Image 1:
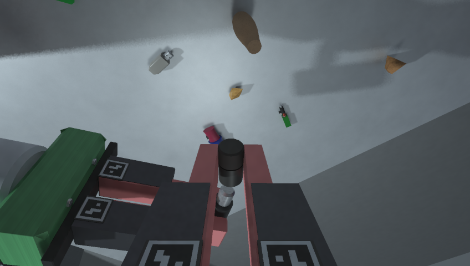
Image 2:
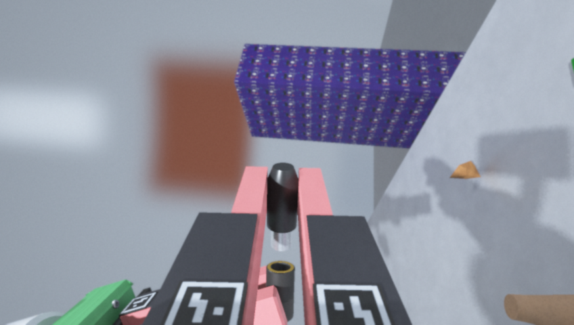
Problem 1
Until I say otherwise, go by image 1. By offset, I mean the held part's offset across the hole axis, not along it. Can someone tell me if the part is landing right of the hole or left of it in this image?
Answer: It's landing left of it.
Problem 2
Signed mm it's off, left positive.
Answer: 2 mm
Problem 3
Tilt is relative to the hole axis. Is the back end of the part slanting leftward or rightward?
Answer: It slants leftward.
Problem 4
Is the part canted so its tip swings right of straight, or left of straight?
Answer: Right
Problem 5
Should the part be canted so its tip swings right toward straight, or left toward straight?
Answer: Left
